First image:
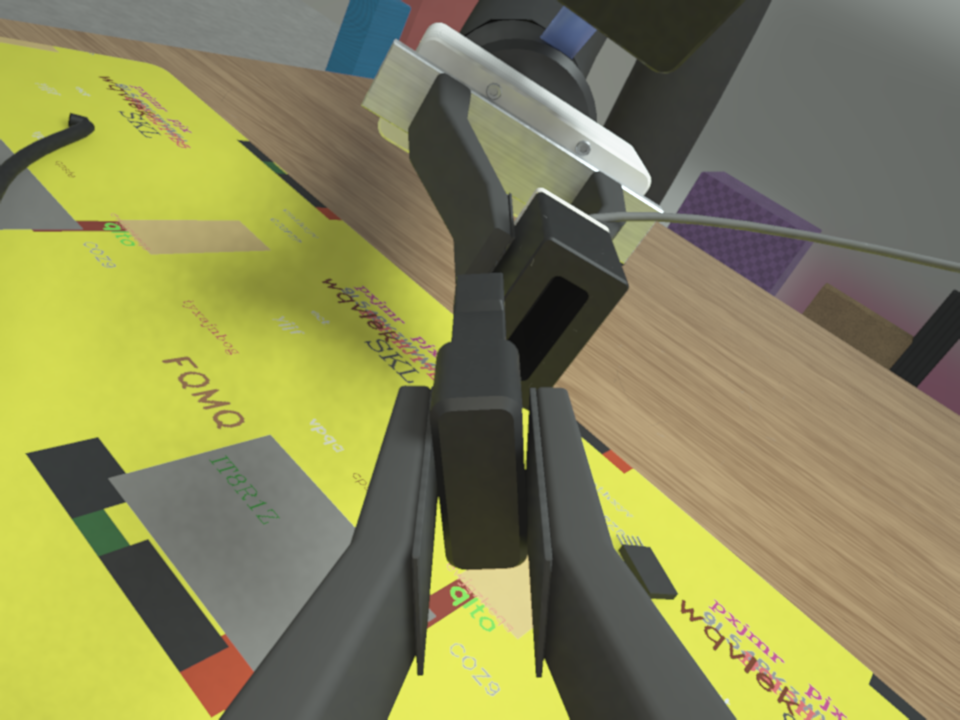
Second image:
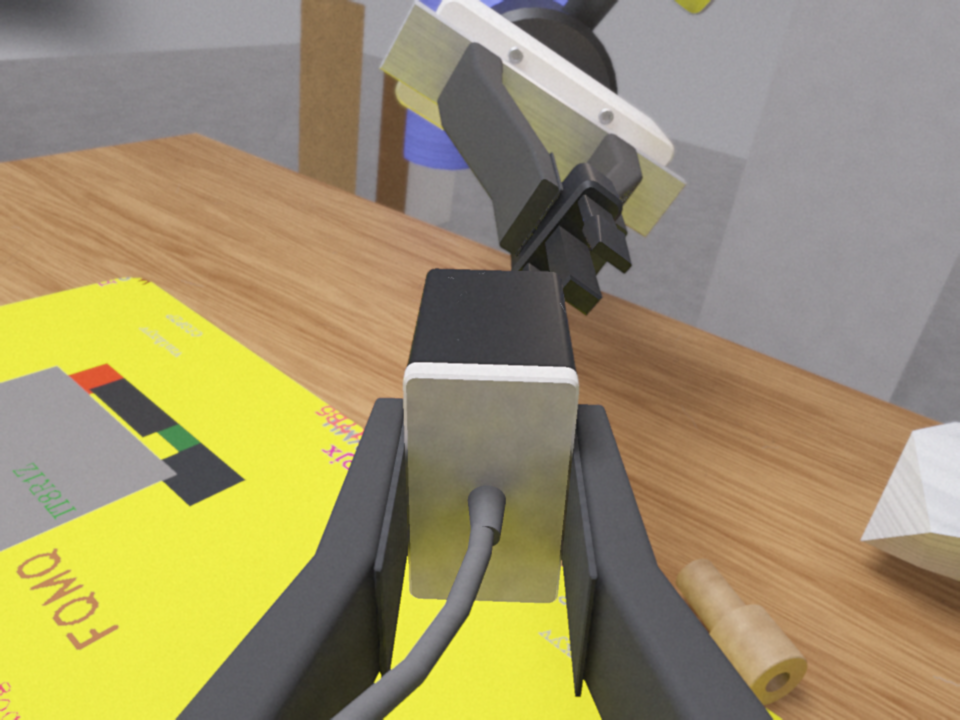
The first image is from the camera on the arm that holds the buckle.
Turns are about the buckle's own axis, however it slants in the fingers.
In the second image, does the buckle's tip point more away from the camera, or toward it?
toward
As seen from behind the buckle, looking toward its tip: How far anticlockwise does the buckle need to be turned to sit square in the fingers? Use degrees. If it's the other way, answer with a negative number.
-4
